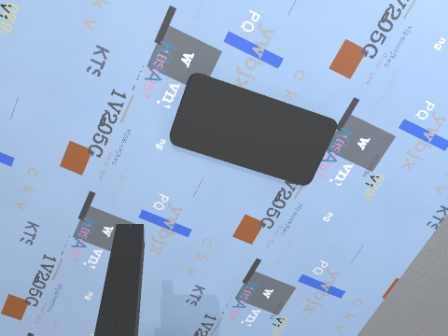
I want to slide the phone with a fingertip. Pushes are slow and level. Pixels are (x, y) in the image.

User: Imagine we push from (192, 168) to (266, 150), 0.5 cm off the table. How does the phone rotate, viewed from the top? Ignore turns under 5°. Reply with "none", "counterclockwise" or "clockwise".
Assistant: counterclockwise
